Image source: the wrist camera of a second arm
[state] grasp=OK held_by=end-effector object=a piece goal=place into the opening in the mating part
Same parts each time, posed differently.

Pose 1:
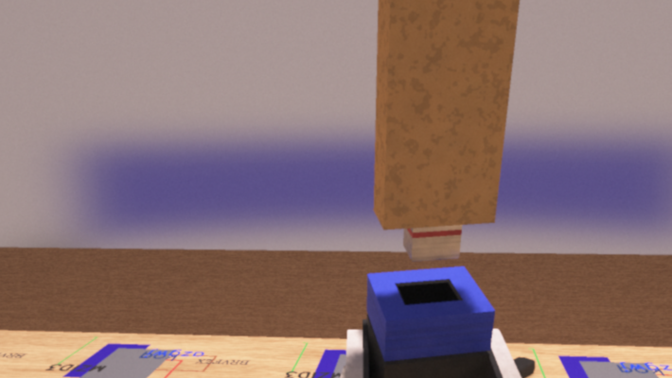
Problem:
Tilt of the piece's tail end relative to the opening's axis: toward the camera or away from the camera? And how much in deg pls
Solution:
0.0°
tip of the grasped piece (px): (430, 252)
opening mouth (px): (428, 291)

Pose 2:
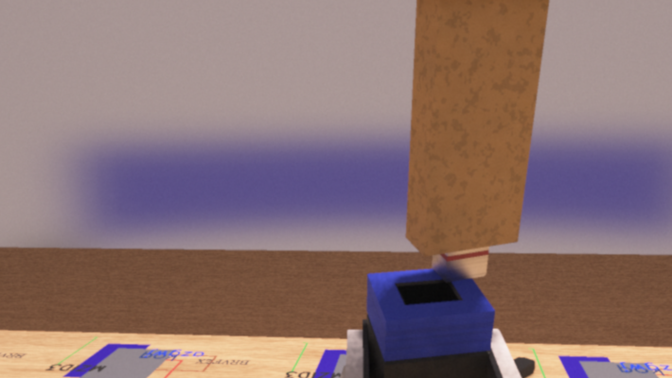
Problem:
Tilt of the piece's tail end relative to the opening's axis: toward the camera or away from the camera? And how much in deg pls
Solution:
0.0°
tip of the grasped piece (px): (458, 272)
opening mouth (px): (428, 291)

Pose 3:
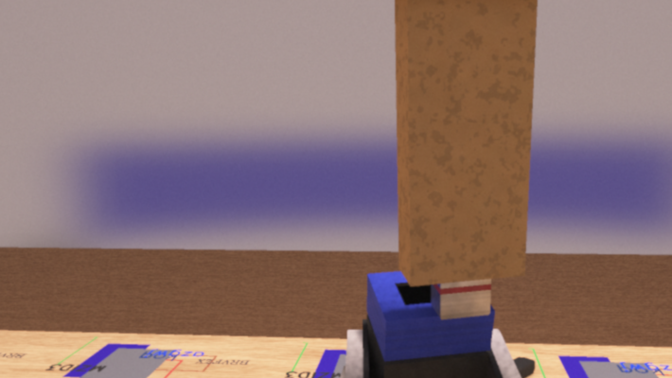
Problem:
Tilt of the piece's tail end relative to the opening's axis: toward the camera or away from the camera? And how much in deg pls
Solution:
away, 7.6°
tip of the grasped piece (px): (459, 310)
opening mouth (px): (428, 291)
